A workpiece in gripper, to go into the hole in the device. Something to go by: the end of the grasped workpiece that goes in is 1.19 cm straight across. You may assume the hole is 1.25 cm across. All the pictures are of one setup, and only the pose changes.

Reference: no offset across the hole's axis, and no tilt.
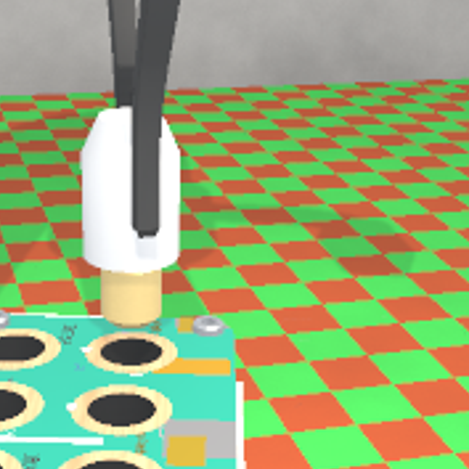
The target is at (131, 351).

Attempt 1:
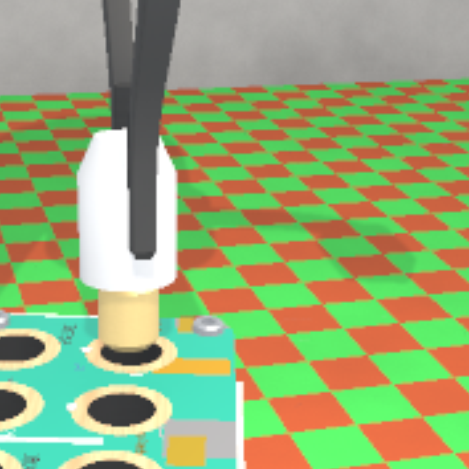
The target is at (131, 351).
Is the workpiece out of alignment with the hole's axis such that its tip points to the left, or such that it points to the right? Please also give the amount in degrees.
0°

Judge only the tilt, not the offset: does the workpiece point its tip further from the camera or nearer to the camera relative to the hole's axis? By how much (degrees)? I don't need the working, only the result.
Nearer, 4°
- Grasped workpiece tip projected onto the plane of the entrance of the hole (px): (129, 361)

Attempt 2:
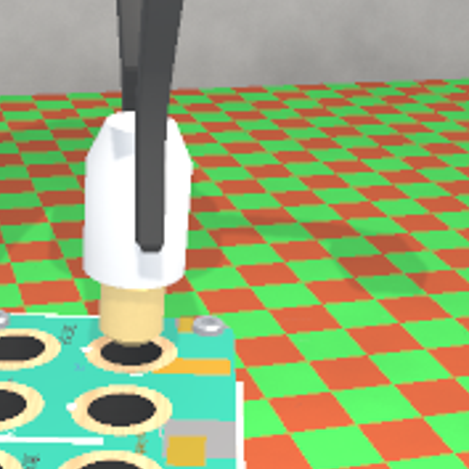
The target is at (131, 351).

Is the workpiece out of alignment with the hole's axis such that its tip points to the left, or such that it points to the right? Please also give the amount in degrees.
Left, 3°

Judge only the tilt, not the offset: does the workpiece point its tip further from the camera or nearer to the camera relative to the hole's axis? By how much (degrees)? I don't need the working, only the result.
Further, 2°
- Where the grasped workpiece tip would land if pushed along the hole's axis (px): (130, 381)

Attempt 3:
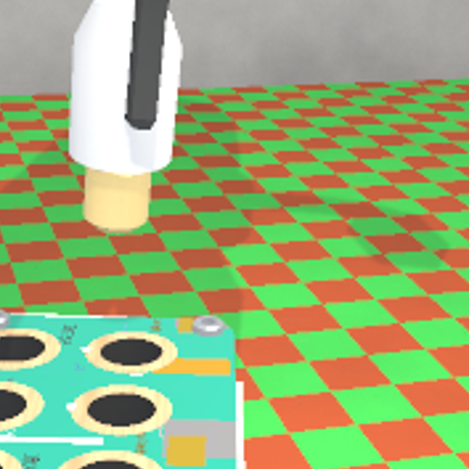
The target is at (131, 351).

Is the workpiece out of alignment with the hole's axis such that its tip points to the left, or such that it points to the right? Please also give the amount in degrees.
Left, 4°

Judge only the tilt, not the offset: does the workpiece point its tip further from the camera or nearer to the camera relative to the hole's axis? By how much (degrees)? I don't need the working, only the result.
Further, 6°
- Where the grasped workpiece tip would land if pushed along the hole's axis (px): (116, 365)

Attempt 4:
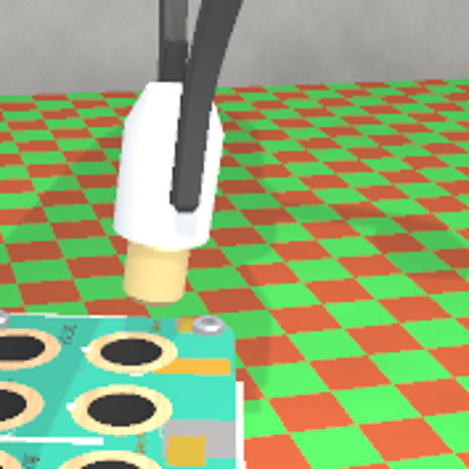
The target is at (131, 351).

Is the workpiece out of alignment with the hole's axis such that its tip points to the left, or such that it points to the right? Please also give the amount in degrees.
Left, 7°

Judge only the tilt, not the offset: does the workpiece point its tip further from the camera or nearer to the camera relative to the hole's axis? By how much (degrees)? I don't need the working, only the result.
Nearer, 1°
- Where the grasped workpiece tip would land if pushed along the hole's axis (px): (151, 354)

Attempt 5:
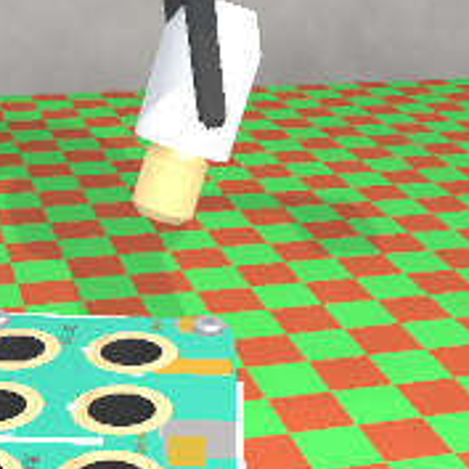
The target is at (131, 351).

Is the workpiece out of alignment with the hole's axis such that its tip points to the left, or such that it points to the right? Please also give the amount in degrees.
Left, 17°

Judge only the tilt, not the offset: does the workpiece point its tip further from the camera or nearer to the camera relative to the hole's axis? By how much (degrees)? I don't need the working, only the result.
Nearer, 10°
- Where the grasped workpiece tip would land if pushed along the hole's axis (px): (158, 351)

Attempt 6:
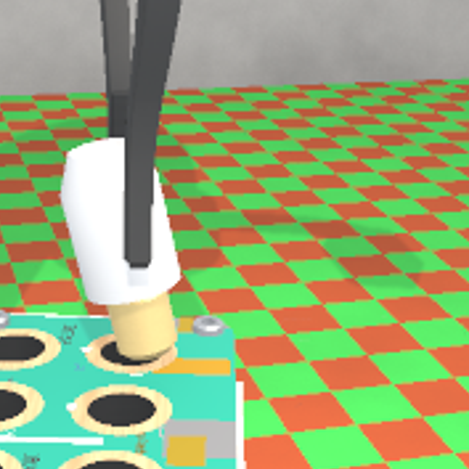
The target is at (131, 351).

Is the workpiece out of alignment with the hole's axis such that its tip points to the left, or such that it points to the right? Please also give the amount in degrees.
Right, 13°

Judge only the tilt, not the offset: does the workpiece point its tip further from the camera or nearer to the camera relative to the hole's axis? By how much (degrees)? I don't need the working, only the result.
Nearer, 4°
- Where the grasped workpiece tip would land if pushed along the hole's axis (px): (149, 366)

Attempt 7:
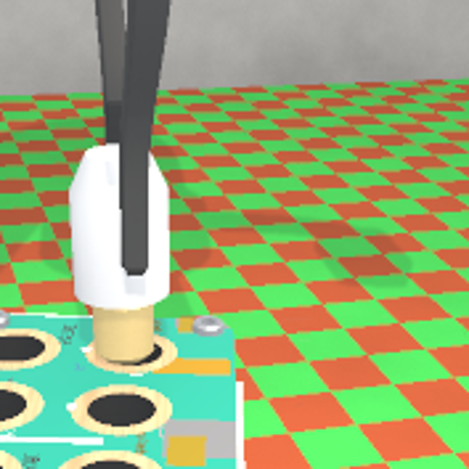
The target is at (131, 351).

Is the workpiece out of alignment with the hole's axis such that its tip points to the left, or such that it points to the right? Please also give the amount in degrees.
Right, 2°

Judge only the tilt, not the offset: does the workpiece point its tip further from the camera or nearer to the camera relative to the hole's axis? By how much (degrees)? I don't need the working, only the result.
Nearer, 1°
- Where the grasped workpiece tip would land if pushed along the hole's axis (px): (124, 359)
